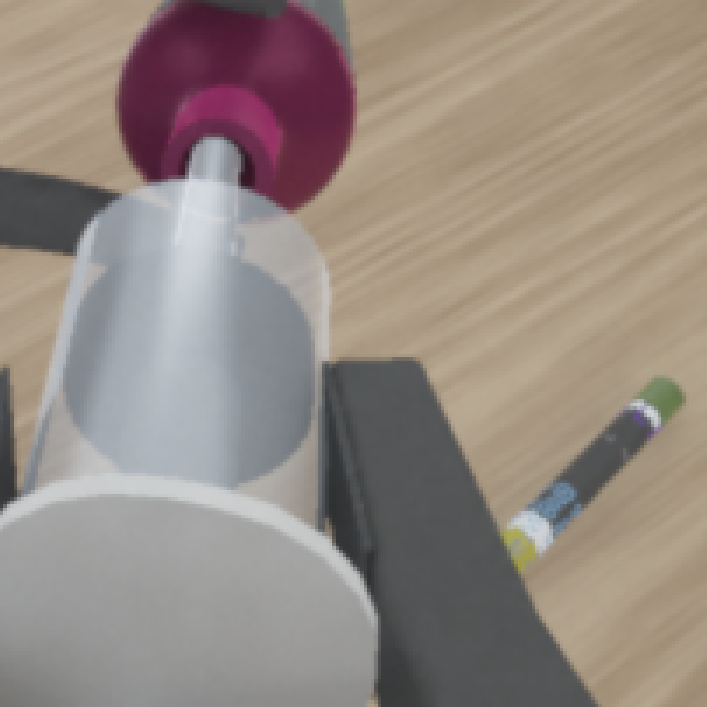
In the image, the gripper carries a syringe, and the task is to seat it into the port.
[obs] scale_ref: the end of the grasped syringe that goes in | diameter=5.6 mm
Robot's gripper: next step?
Tilt the syringe's tail end 21.7° toward the top of the picture, pivoting on its tip. Shift the syringe 2.0 mm toward the bottom of the picture. Then slide it straight in.
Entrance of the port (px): (217, 173)
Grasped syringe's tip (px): (216, 156)
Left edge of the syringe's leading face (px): (193, 155)
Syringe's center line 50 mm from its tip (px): (165, 568)
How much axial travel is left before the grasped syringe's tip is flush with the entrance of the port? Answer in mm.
Unclear from nearly end-on: about 0 to 7 mm. A side view would help.
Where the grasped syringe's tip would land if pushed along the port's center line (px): (217, 153)
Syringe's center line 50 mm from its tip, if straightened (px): (168, 326)
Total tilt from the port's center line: 21.7°
